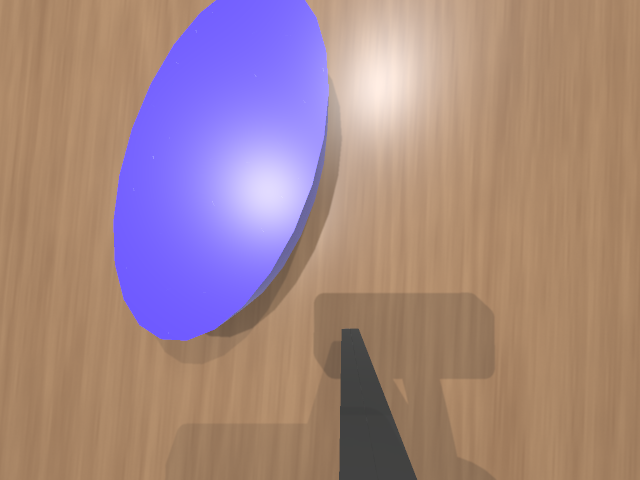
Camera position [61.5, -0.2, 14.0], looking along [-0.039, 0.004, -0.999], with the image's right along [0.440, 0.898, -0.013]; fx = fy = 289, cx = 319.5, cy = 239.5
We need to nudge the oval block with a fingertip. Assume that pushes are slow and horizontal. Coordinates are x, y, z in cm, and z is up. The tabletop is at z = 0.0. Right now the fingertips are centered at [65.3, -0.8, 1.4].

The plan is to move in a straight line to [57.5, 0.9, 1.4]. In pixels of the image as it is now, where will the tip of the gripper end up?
[306, 159]

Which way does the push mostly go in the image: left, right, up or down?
up

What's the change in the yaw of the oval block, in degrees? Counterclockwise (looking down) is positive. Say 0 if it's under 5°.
13
